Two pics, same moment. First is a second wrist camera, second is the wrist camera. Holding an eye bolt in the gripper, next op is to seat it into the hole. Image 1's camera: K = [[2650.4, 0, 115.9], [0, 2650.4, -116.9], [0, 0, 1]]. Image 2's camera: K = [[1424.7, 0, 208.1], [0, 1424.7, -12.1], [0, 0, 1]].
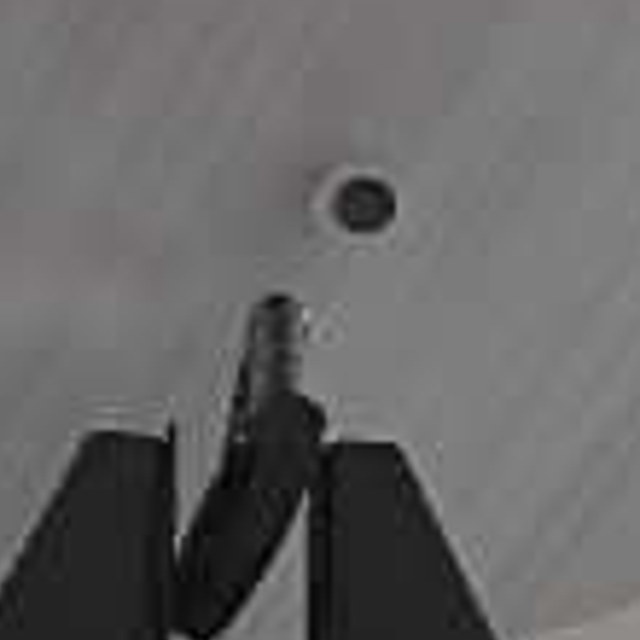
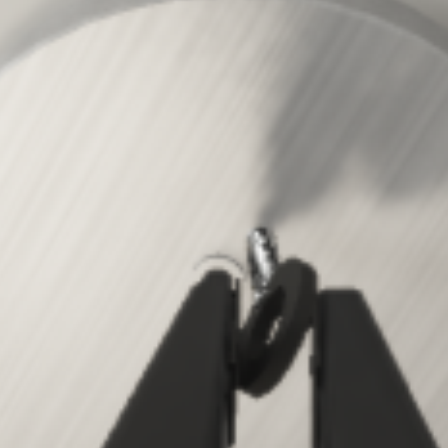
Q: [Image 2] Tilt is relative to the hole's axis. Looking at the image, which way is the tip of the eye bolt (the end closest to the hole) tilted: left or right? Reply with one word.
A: left
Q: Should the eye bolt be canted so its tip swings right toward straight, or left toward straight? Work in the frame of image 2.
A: Right
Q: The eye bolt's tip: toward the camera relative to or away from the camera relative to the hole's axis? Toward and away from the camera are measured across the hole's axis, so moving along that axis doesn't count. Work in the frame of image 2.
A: Toward
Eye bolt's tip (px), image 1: (279, 317)
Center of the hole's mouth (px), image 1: (363, 205)
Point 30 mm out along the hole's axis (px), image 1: (378, 460)
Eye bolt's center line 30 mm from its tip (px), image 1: (227, 590)
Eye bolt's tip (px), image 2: (260, 239)
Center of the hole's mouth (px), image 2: (217, 282)
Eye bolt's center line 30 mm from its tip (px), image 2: (281, 361)
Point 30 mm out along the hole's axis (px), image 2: (203, 410)
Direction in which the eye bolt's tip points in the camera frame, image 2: [-0.04, -0.26, 0.97]
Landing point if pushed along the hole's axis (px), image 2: (260, 231)
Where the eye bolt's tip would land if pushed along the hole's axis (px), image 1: (279, 299)
